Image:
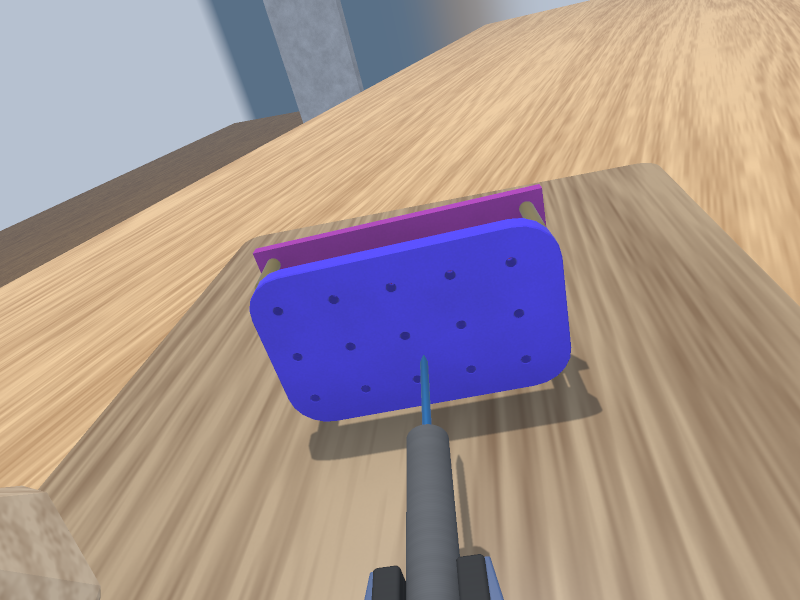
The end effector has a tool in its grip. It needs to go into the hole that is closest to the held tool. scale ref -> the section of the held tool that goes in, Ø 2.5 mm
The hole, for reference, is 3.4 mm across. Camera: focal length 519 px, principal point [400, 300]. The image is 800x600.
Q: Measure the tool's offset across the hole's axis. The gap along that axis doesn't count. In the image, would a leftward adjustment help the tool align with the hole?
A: Yes

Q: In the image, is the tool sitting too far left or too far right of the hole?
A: Right

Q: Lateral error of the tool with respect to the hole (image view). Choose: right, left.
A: Right

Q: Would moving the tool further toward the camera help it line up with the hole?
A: No

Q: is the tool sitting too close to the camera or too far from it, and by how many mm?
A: too close to the camera, 1.2 mm
